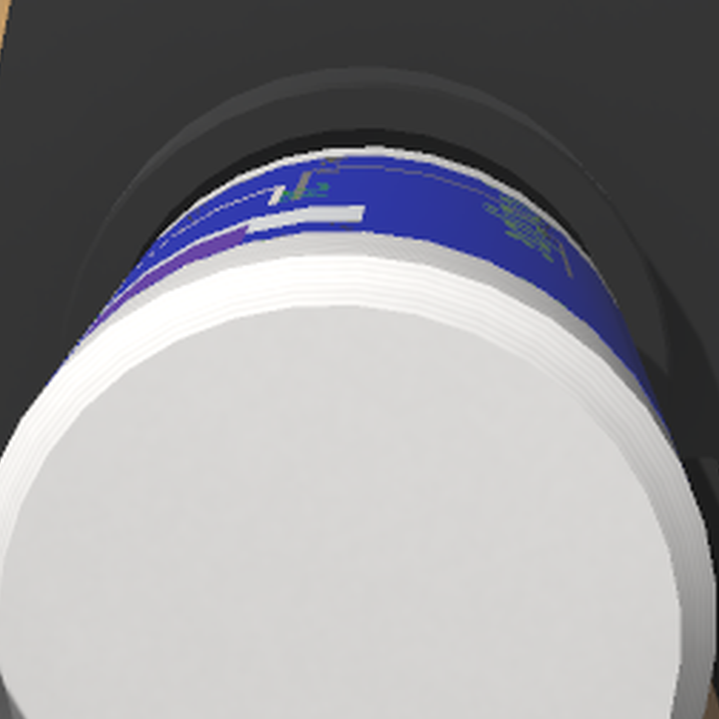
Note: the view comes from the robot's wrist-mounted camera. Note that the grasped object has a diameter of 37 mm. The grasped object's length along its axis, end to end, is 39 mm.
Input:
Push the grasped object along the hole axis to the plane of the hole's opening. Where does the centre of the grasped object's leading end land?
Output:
(365, 369)
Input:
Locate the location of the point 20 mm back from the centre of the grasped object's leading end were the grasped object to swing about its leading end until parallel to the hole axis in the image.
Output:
(370, 508)
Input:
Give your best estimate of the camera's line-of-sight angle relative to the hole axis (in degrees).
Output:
16
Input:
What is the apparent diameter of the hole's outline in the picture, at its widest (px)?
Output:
524
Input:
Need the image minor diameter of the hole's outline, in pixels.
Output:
505
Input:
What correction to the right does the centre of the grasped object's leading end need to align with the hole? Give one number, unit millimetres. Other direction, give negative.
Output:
0
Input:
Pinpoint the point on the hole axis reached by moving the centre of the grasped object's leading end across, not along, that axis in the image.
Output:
(366, 431)
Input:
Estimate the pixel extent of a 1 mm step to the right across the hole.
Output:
13.5
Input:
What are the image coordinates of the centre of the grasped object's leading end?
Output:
(366, 410)
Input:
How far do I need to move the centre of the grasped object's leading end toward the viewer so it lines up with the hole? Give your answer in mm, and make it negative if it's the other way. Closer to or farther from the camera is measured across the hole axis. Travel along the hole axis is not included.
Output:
-1
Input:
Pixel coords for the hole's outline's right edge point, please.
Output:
(626, 379)
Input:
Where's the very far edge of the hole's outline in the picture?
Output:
(372, 636)
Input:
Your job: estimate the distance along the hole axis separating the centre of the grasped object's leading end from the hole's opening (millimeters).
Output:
11
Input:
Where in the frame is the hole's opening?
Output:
(364, 388)
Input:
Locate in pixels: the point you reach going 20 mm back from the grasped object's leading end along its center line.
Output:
(353, 508)
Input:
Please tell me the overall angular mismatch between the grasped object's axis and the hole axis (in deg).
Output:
3
